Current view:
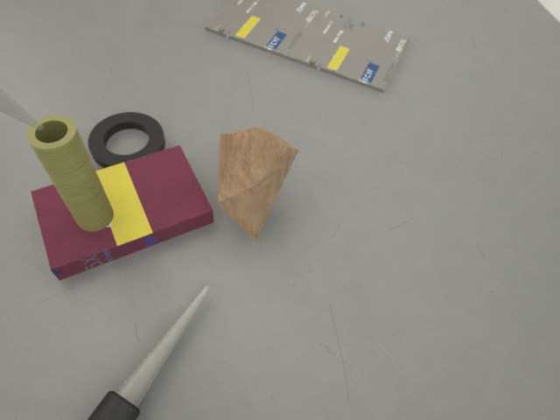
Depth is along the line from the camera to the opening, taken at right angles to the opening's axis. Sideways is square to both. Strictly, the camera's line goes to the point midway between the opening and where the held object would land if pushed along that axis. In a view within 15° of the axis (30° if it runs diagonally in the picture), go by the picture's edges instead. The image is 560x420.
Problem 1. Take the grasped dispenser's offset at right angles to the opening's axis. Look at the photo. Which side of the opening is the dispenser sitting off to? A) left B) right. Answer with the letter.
A
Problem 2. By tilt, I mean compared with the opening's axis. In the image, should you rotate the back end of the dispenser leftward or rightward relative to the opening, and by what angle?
Rightward, 15°
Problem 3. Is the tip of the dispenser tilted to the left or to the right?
The tip is tilted to the right.
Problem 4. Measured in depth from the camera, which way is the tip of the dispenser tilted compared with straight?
Away from the camera
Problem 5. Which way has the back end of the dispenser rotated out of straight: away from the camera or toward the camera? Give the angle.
Toward the camera, 21°
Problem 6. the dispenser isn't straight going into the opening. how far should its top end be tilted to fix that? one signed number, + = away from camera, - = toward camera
+21°
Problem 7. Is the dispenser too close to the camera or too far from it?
Too close
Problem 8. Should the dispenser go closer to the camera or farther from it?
Farther
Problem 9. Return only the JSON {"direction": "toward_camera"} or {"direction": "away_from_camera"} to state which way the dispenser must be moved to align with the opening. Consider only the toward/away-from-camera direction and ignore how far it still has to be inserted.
{"direction": "away_from_camera"}
